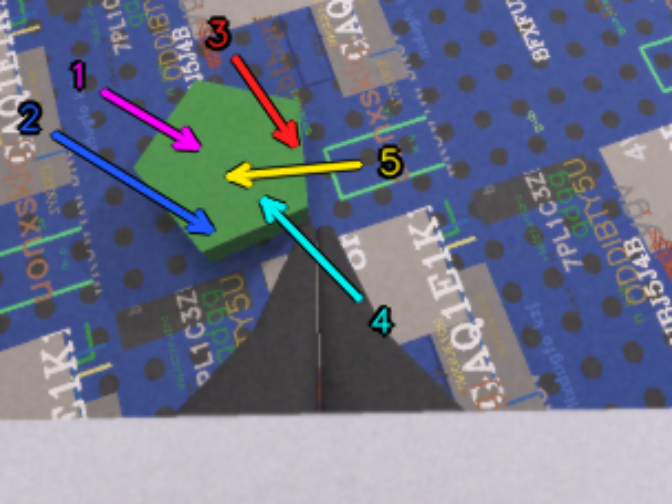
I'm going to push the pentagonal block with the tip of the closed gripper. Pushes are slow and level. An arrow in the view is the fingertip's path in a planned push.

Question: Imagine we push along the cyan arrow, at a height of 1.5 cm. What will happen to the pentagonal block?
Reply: It slides along with almost no turn.
